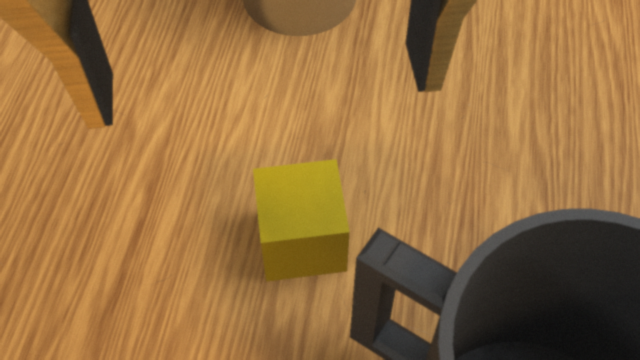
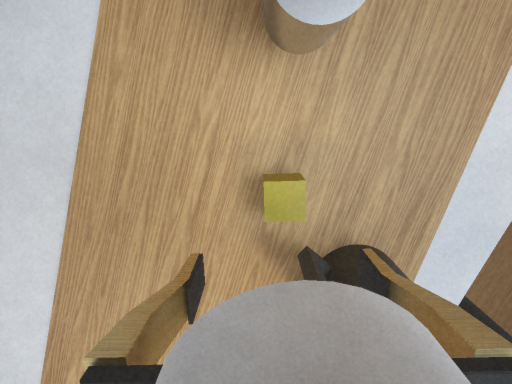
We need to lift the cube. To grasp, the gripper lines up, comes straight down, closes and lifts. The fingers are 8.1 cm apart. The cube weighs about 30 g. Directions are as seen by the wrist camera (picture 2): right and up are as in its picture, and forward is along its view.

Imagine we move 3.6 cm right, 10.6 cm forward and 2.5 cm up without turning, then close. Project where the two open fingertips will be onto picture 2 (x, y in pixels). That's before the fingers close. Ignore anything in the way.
[266, 209] and [360, 207]

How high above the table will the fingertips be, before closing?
0.7 cm

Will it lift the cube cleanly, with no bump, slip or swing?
No.
